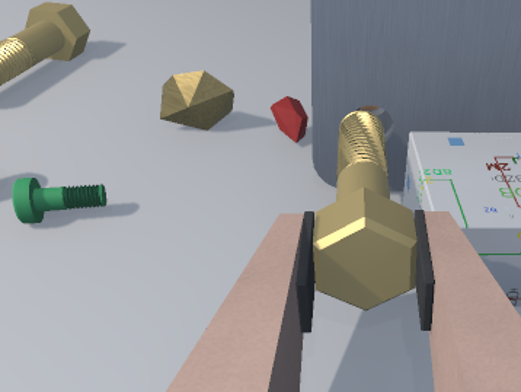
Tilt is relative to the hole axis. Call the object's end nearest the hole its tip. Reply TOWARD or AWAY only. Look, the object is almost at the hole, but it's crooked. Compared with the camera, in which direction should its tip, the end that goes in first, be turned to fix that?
TOWARD

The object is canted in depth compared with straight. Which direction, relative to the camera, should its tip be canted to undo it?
Toward the camera

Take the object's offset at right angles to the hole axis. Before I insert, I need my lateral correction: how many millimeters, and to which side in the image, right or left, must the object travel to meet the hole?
3 mm, right

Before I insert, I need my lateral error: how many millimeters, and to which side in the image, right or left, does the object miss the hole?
3 mm, left
